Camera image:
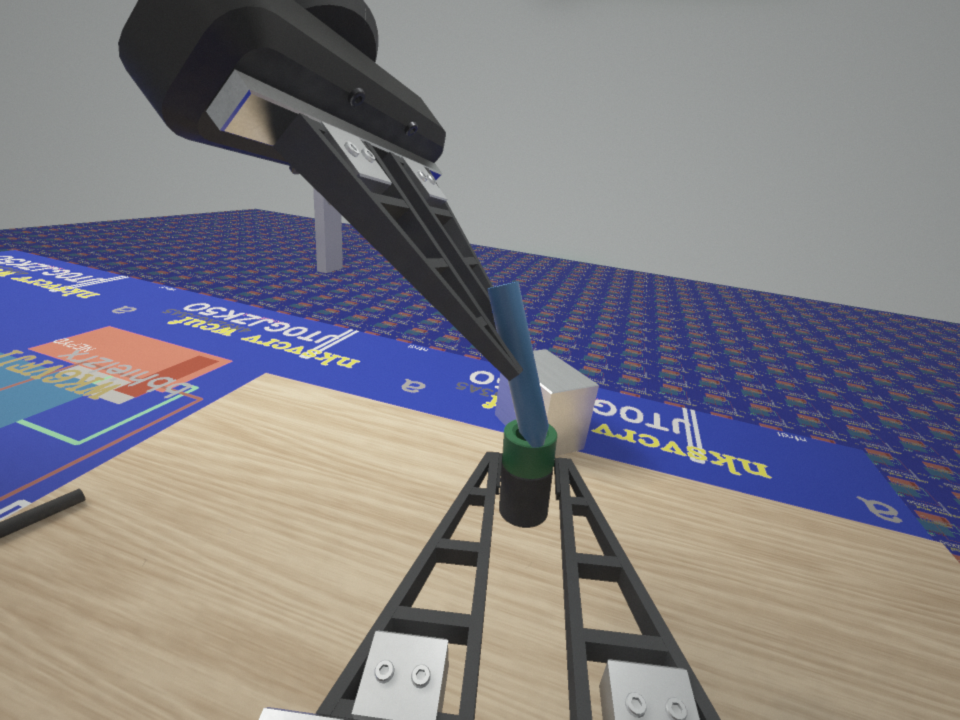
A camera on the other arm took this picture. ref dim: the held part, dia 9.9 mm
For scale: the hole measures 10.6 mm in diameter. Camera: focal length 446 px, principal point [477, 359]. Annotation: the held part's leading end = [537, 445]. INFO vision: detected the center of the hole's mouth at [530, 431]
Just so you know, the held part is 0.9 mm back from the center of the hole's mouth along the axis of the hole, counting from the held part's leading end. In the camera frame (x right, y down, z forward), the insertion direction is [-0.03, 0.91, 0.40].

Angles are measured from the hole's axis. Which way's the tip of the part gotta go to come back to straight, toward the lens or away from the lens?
Away
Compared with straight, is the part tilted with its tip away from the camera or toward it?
It's tilted with its tip toward the camera.
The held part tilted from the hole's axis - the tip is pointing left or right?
right
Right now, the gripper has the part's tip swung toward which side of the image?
Right
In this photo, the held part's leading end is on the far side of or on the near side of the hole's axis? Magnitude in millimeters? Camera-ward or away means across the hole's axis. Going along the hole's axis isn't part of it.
9.2 mm to the near side
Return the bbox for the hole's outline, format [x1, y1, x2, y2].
[515, 423, 545, 439]
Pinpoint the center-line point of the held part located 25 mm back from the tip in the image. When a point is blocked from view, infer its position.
[521, 372]
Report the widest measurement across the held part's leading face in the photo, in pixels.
13
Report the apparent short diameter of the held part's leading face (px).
5
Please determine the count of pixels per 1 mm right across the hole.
2.9
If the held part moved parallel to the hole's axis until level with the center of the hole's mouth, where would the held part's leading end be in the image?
[537, 447]
